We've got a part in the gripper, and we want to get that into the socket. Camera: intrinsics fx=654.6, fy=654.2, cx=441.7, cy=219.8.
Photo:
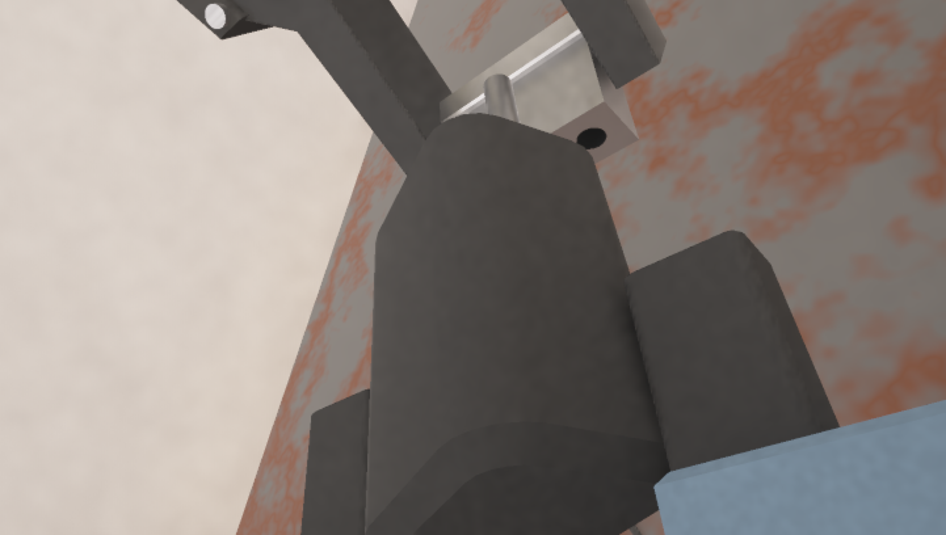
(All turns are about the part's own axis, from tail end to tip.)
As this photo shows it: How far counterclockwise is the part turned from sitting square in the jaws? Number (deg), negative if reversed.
25.5
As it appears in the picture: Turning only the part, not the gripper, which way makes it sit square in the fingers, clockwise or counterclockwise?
Clockwise
